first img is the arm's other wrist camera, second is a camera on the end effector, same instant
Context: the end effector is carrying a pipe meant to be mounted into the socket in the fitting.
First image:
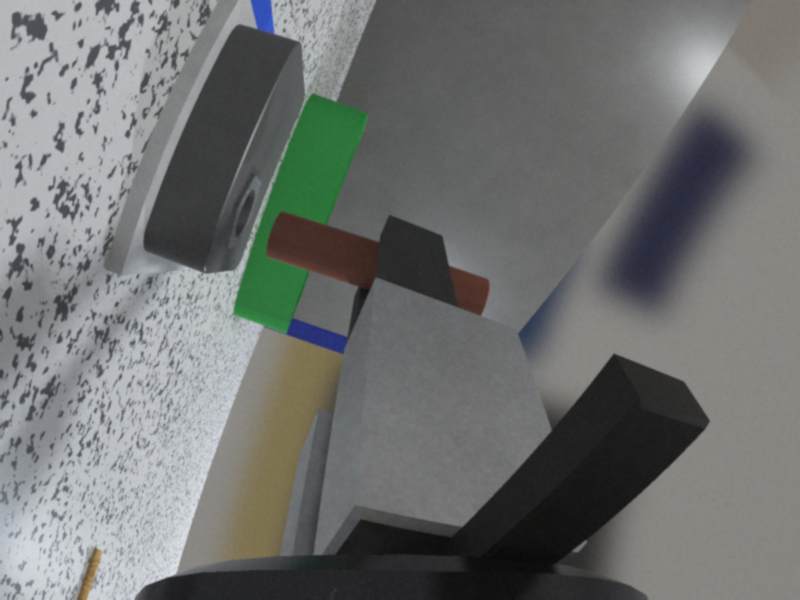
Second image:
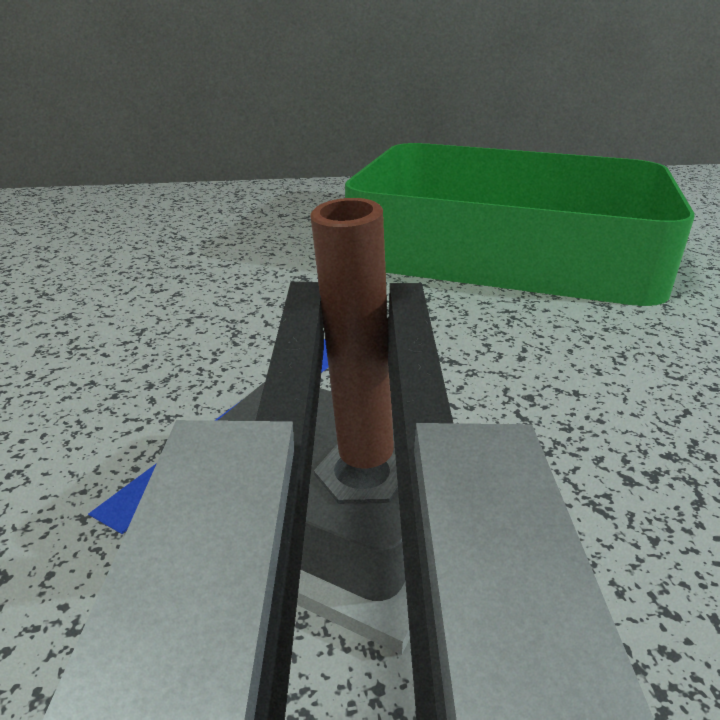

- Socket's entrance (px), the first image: (245, 213)
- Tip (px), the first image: (275, 234)
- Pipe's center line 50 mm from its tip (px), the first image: (409, 277)
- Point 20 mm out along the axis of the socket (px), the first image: (295, 231)
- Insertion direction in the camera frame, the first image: [-0.92, -0.33, -0.19]
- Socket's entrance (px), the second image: (361, 469)
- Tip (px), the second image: (365, 448)
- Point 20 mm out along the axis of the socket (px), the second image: (362, 420)
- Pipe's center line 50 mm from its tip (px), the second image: (354, 309)
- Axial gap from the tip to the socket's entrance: 13.9 mm
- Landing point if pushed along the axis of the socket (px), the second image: (365, 482)
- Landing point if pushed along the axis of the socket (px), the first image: (239, 221)
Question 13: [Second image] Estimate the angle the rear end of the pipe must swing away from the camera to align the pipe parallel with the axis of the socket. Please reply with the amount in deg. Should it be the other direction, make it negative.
4.8
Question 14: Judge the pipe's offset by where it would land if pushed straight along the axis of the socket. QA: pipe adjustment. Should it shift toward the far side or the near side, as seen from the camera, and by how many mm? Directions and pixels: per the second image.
Far side, 5.9 mm
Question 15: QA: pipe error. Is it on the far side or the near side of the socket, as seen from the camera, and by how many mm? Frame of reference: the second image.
Near side, 5.9 mm
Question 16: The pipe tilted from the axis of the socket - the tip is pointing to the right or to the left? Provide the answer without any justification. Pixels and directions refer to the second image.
Right
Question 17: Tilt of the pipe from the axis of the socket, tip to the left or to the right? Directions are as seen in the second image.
Right
